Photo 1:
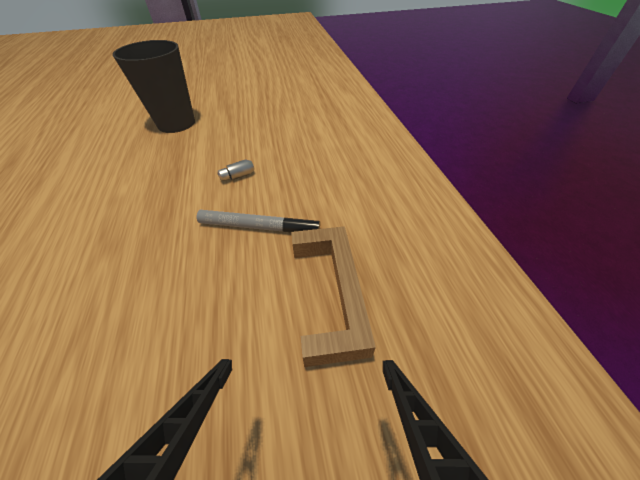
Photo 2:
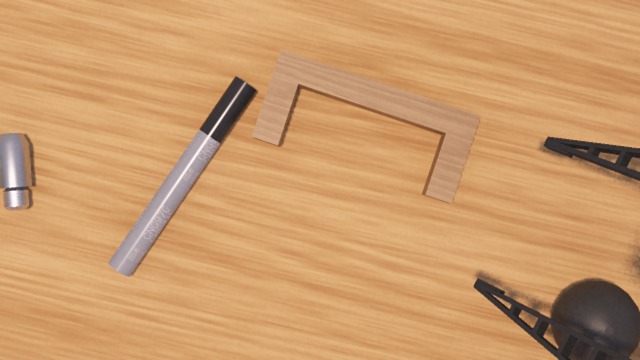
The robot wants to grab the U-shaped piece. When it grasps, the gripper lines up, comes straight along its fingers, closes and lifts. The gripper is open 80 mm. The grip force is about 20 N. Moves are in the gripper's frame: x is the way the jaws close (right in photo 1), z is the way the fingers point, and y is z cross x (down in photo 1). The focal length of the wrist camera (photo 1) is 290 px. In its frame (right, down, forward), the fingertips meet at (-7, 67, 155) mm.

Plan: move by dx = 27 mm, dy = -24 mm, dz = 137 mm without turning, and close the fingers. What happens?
It's held firmly, and lifts cleanly.

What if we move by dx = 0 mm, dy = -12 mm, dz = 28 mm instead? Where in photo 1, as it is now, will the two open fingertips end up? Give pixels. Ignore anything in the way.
(245, 320) and (374, 320)

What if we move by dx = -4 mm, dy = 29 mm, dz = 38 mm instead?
(246, 371) and (364, 372)
